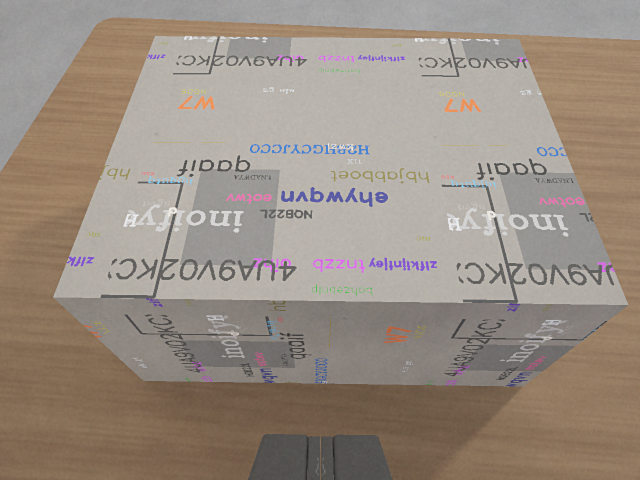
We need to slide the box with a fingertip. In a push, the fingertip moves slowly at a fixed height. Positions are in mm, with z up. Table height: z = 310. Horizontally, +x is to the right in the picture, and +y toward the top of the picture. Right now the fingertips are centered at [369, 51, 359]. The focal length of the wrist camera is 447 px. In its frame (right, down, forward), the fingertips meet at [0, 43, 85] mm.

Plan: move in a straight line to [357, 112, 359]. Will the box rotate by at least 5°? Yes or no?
Yes
